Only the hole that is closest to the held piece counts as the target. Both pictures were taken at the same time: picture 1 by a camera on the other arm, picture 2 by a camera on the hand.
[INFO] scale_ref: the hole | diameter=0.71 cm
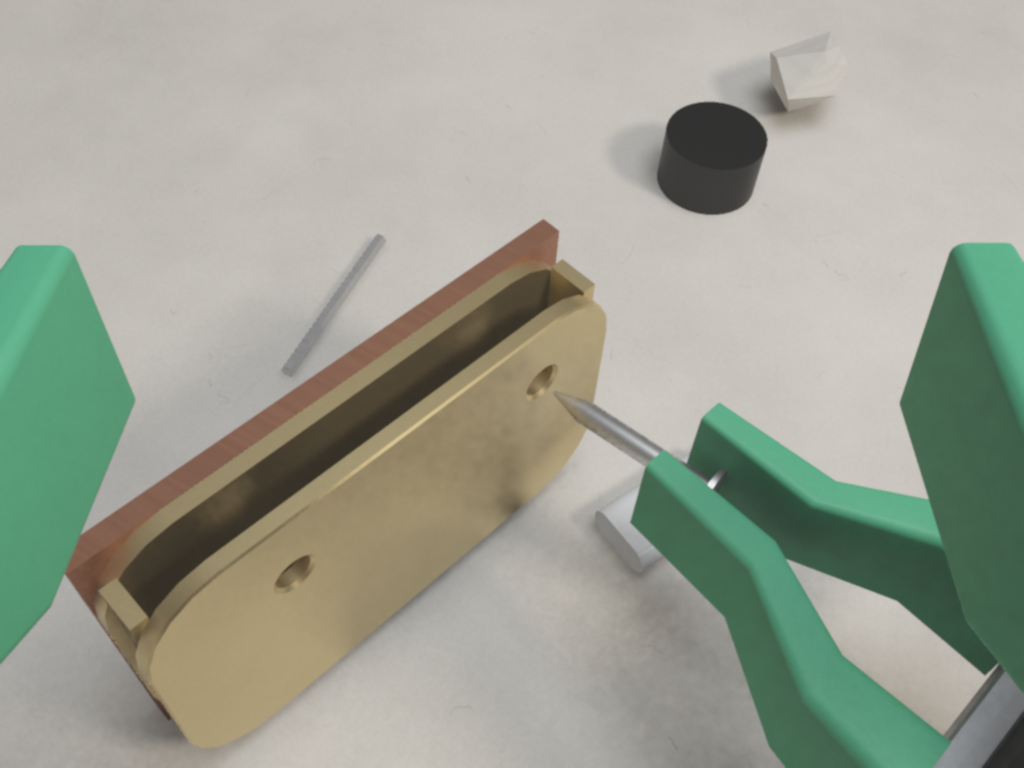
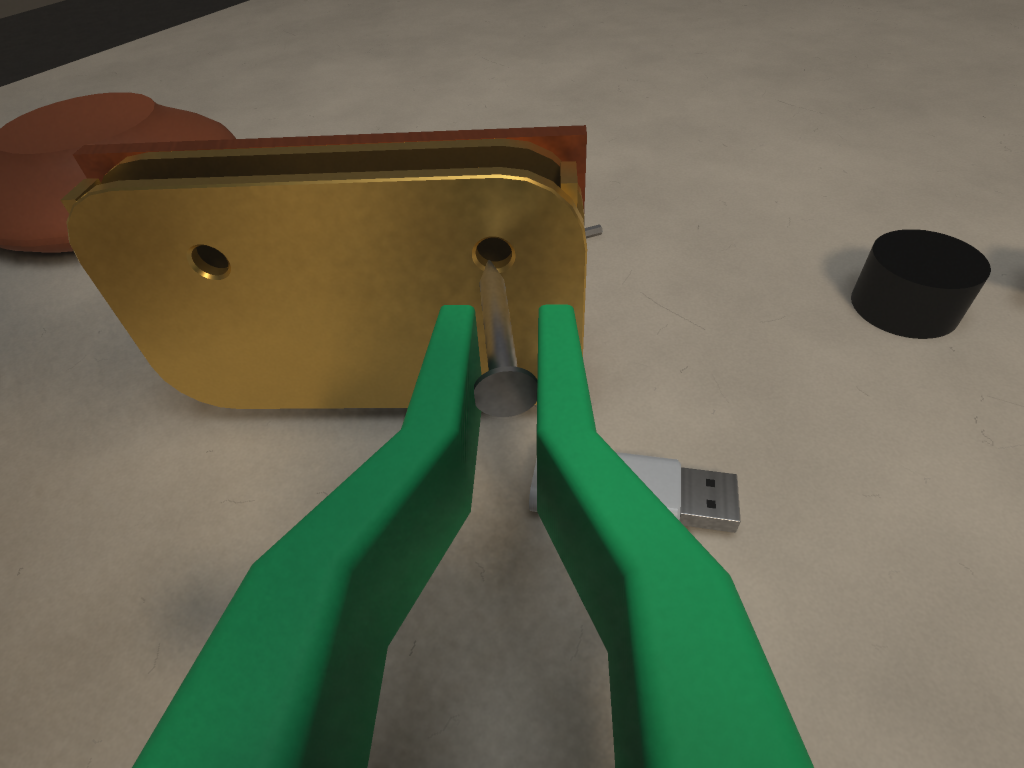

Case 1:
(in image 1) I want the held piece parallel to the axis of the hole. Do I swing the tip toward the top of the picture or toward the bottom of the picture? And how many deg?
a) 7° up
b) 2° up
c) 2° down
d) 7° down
a
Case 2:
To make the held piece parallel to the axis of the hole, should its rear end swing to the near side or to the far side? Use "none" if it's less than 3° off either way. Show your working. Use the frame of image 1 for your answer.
If it were straight, the held piece would be seen about 69° from end-on
It's seen about 73° from end-on
Its rear end leans 73 - 69 = 4° to the far side, so its tip points to the near side
=> near side
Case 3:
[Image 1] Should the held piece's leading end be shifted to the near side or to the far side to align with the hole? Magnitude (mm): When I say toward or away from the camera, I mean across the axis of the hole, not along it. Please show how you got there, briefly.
Image 1: tip at x=553, y=392, hole at x=542, y=382
Image 2: tip at x=489, y=261, hole at x=493, y=255
Let g be the gap along the axis, d the offset away from image 1's camera, and s the offset downward in image 1
s ≈ 0.0 mm
In image 1 it looks 2.8 mm out along the axis: 0.93 g + 0.38 d = 2.8
In image 2 it looks -0.7 mm across the axis (right is positive): 0.63 d - 0.78 s = -0.7
Solving: g = 3.5 mm, d = -1.1 mm
=> 1.1 mm to the far side
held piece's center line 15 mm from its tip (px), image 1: x=620, y=435
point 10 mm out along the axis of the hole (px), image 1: x=580, y=415
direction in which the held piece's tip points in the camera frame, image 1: [-0.79, -0.52, 0.33]
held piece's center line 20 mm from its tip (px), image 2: x=498, y=331
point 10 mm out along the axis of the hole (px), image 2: x=490, y=286
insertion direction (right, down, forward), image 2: [0.04, -0.72, 0.69]
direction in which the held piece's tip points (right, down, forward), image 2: [-0.10, -0.72, 0.69]
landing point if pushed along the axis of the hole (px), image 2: x=490, y=251
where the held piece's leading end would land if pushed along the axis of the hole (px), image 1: x=540, y=380
